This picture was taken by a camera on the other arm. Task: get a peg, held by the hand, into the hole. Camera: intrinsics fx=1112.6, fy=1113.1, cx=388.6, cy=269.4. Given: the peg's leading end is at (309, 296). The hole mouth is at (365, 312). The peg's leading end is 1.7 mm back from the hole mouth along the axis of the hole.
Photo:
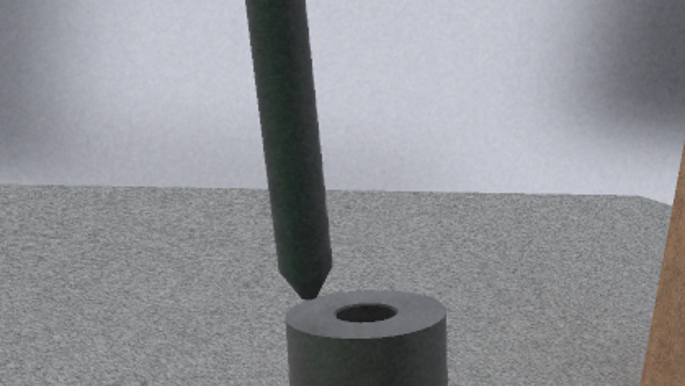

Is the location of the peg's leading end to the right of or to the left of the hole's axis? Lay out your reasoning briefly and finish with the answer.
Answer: Tip at (309, 296), hole at (365, 312)
Gap along the axis ≈ 1.7 mm
Pushed straight in, it lands at (310, 313)
Its miss has a component of 55.7 px to the left
Scale that way ≈ 10.5 px/mm
Offset = 55.7 / 10.5 = 5.3 mm
Answer: Left
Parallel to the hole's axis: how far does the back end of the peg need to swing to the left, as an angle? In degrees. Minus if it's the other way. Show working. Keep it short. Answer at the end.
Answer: Tip at (309, 296)
20 mm back along its center line: (285, 90)
If it were straight, that would be at (297, 84)
The difference has a component of 11.1 px to the left
At about 11.24 px/mm, that's 11.1 / 11.24 = 1.0 mm
Its back end leans asin(1.0 / 20) = 3° that way, so its tip points to the right
Answer: -3
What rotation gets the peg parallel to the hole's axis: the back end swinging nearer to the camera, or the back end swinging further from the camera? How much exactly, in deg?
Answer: Further, 7 deg
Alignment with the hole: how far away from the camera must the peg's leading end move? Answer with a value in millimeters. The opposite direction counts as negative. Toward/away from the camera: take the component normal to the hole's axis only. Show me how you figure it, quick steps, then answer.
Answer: Tip at (309, 296), hole at (365, 312)
Gap along the axis ≈ 1.7 mm
Pushed straight in, it lands at (310, 313)
Its miss has a component of 1.7 px further from the camera
Scale that way ≈ 3.12 px/mm
Offset = 1.7 / 3.12 = 0.5 mm
Answer: -0.5
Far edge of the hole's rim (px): (364, 303)
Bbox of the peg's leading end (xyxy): [300, 293, 317, 300]
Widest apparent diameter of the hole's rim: 60 px
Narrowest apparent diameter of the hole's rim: 18 px
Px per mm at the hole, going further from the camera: 3.1
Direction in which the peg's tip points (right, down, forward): [0.08, 0.92, 0.39]
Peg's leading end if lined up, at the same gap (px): (365, 295)
